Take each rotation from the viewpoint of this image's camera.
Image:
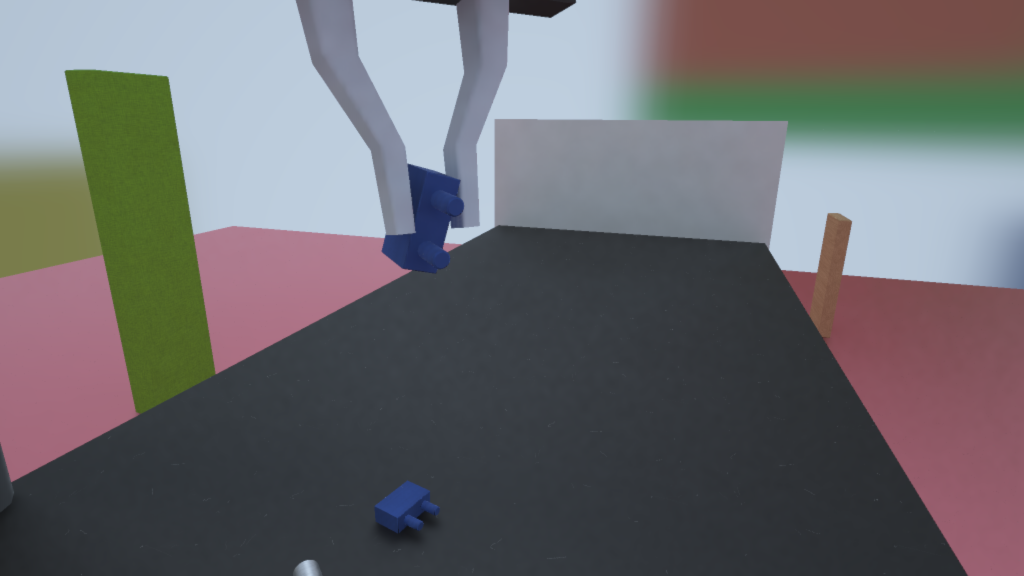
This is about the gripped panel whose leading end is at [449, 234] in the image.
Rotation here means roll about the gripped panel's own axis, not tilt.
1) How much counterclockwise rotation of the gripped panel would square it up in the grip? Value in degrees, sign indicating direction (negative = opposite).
15.7
